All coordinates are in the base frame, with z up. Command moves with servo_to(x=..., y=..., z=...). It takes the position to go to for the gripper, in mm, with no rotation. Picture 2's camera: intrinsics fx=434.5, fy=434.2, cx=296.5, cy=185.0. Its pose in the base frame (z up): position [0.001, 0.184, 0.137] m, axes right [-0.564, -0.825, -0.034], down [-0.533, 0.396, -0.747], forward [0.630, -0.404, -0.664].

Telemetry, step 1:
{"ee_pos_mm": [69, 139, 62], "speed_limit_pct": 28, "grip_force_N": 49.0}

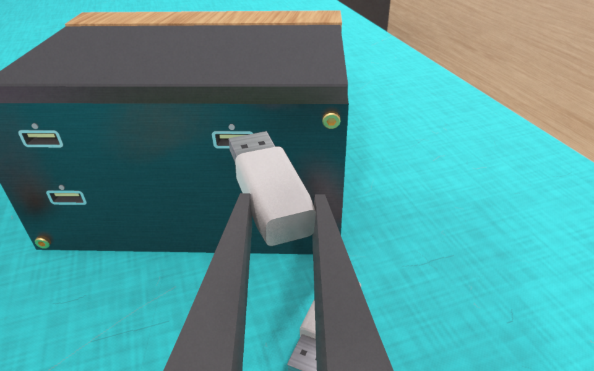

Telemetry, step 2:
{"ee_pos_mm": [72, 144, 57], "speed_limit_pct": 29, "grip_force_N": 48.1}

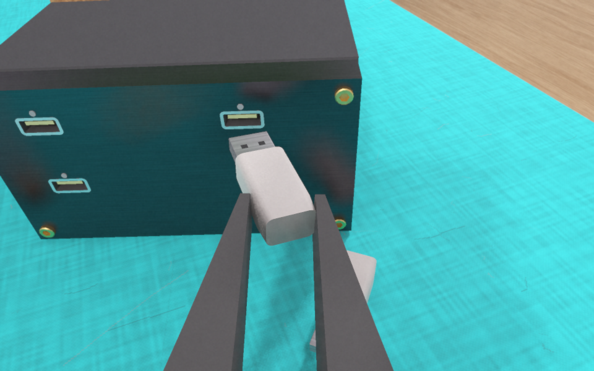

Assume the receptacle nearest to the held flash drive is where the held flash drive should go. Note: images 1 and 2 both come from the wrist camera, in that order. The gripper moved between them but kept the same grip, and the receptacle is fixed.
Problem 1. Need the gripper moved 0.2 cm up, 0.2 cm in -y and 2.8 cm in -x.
servo_to(x=44, y=142, z=59)
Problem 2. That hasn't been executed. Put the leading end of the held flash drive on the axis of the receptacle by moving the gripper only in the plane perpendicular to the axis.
servo_to(x=74, y=147, z=55)
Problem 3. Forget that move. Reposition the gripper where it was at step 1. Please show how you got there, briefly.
Now at [72, 144, 57]
Move by [-3, -5, 5]
x: 72 - 3 = 69
y: 144 - 5 = 139
z: 57 + 5 = 62
Answer: servo_to(x=69, y=139, z=62)
